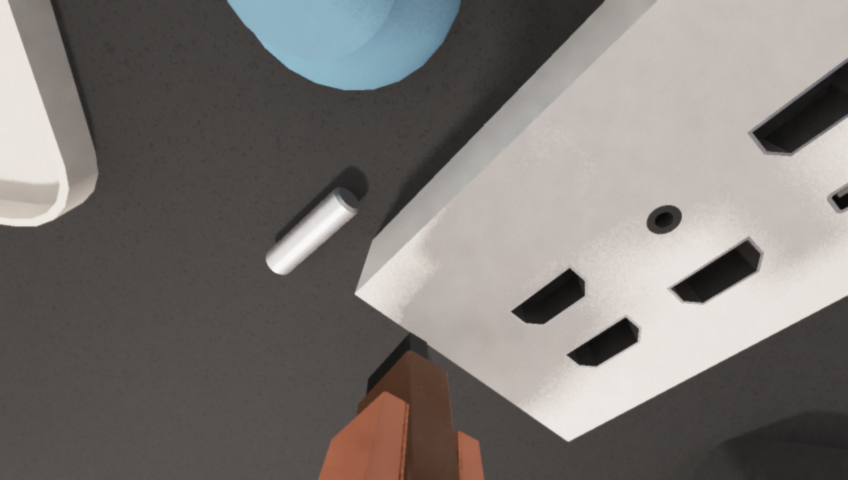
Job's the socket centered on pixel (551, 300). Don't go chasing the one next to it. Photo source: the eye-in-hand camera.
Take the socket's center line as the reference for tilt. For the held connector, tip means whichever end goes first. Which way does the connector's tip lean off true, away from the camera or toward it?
Away
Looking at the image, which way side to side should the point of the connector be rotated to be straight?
Right
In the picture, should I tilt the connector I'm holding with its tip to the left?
No
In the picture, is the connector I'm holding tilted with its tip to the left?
Yes
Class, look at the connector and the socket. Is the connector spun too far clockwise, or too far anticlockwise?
anticlockwise
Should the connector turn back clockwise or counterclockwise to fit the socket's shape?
clockwise
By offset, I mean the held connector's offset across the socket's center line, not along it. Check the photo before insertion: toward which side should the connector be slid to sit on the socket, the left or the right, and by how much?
The right, 42.1 mm
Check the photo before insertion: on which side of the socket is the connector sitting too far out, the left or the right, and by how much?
The left, 42.1 mm
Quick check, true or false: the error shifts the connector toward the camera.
False
